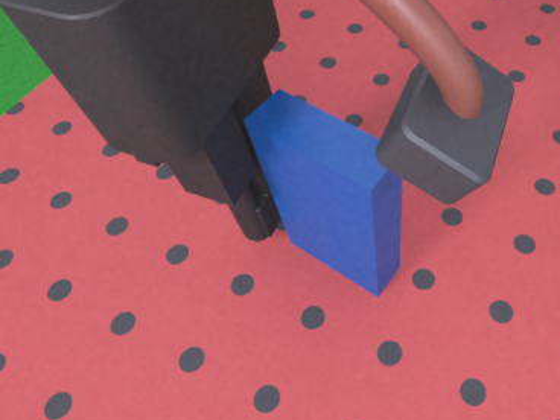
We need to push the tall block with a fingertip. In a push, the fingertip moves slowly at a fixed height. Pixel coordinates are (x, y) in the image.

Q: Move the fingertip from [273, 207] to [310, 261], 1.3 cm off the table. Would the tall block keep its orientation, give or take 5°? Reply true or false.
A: false
